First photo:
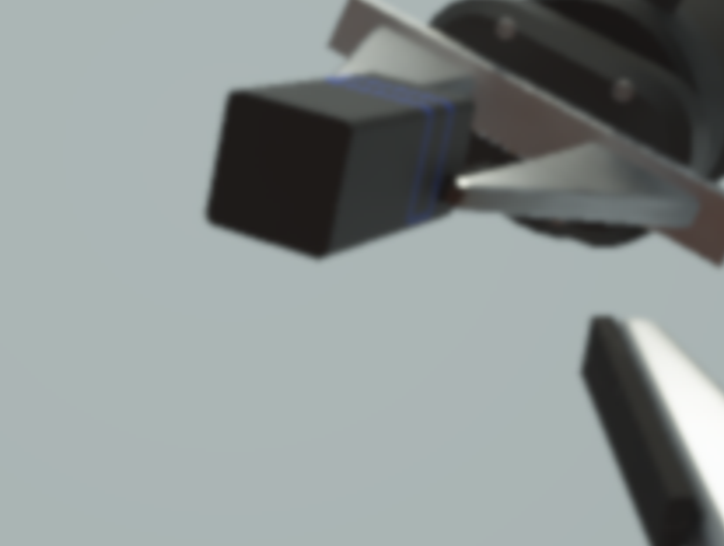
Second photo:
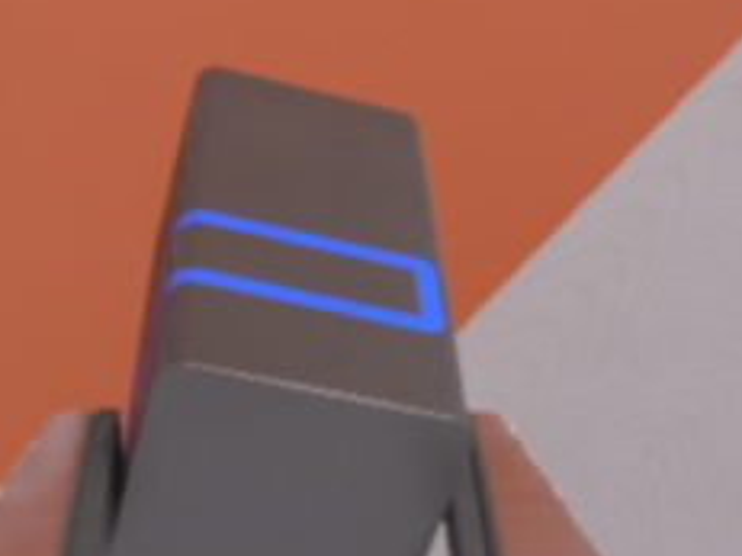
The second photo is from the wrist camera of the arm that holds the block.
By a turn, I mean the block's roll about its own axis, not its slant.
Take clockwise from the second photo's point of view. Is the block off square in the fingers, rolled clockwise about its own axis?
Yes

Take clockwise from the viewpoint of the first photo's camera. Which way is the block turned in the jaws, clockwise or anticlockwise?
Anticlockwise

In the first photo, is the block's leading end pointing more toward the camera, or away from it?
Toward
